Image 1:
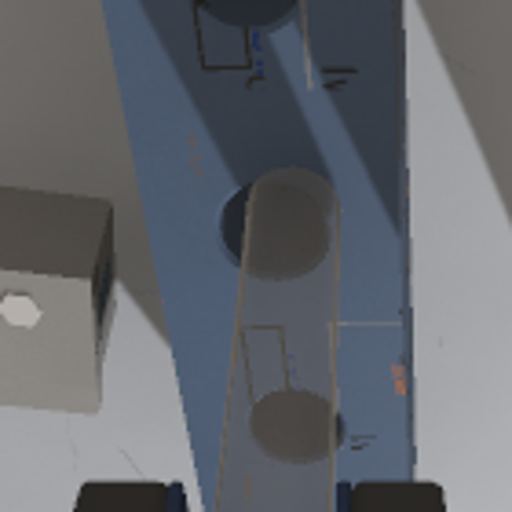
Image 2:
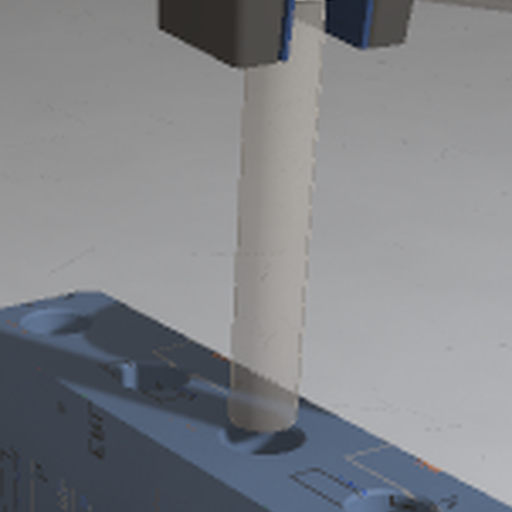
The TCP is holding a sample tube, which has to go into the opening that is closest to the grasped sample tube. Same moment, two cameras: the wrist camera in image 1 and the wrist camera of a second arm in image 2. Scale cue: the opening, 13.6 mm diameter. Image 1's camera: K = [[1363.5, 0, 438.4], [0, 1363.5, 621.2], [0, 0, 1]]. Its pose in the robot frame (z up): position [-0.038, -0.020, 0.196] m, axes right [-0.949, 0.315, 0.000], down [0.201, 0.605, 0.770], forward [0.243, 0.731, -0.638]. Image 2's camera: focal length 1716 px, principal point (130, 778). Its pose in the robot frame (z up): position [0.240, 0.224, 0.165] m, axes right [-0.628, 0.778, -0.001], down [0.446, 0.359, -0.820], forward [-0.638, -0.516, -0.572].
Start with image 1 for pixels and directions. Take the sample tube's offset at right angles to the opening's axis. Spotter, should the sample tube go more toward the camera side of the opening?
No

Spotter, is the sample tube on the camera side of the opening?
Yes

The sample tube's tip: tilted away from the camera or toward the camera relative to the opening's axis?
away

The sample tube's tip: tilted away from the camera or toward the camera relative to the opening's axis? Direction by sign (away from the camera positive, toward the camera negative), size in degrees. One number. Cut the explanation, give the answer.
1.6

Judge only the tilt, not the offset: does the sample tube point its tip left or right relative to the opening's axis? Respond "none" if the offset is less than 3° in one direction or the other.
none

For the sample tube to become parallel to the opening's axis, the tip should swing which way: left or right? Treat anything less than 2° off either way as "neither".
neither

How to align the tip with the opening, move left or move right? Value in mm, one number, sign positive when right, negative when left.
-2

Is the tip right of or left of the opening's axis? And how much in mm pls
right, 2 mm
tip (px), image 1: (294, 205)
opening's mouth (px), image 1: (272, 232)
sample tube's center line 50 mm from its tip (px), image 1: (276, 478)
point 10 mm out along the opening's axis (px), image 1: (266, 280)
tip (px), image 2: (262, 421)
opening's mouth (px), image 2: (262, 436)
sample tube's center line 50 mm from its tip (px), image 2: (280, 117)
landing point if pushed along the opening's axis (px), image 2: (262, 424)
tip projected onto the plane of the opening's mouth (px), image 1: (294, 202)
